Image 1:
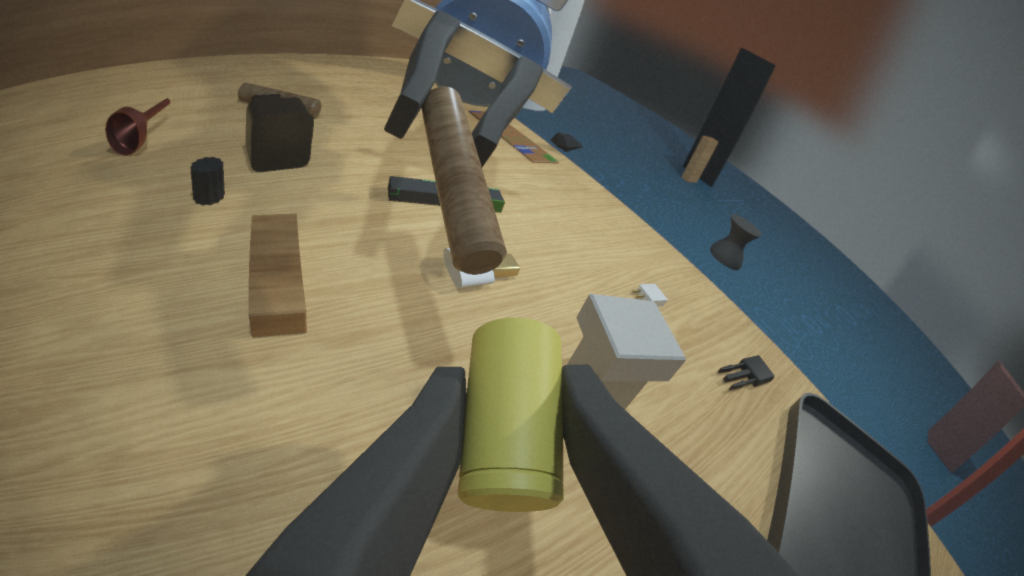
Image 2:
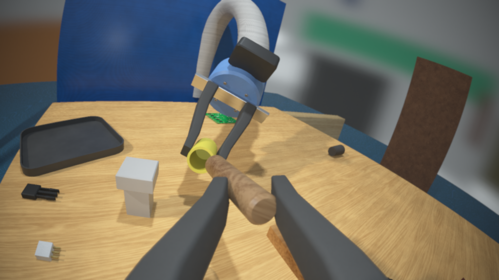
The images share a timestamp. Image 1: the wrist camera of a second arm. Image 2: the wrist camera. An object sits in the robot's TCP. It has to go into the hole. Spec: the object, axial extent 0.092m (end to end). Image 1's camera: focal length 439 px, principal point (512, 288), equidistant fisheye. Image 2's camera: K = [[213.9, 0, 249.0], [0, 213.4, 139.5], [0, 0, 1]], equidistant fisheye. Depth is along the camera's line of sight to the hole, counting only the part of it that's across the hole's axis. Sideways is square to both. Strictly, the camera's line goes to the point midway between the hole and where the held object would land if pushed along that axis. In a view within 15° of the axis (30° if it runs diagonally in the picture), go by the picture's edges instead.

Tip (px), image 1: (481, 262)
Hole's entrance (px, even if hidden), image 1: (516, 342)
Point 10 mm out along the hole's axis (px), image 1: (517, 317)
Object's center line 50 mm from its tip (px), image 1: (455, 160)
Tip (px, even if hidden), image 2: (214, 164)
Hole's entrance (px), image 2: (200, 160)
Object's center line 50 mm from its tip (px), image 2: (235, 184)
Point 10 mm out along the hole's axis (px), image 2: (199, 163)
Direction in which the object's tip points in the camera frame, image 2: [-0.42, -0.16, 0.89]
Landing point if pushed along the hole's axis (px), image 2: (216, 157)
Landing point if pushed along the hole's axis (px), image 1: (474, 323)

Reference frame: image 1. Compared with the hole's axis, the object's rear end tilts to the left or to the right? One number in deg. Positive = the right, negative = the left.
-17

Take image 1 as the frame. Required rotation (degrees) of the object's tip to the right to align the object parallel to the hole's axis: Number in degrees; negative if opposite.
-17

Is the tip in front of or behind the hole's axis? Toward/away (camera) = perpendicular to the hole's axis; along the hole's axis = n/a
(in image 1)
In front

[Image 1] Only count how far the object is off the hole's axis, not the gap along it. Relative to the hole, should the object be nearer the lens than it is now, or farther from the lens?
Farther

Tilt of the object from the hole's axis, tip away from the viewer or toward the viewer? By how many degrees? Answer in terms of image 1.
Away, 9 degrees

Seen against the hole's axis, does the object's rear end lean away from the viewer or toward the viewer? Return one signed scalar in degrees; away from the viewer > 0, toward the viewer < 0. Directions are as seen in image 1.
-9

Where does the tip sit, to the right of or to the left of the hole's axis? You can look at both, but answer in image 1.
Left

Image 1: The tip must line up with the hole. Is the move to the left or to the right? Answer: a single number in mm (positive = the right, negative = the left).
13.3
